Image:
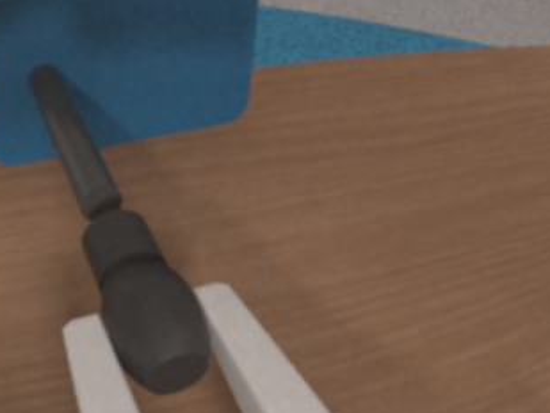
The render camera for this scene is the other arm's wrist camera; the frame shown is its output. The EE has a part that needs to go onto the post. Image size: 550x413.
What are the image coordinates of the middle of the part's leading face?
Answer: (114,235)
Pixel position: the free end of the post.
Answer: (101,204)
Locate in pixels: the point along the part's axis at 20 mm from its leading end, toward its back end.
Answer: (148,310)
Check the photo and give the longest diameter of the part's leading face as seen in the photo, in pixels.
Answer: 68
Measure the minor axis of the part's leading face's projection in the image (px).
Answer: 48
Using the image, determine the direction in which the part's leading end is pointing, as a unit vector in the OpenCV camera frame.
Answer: [-0.30, -0.65, 0.70]
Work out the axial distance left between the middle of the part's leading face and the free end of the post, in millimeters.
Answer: 9.7
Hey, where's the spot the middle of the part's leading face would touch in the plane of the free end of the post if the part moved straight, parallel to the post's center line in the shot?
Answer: (99,204)
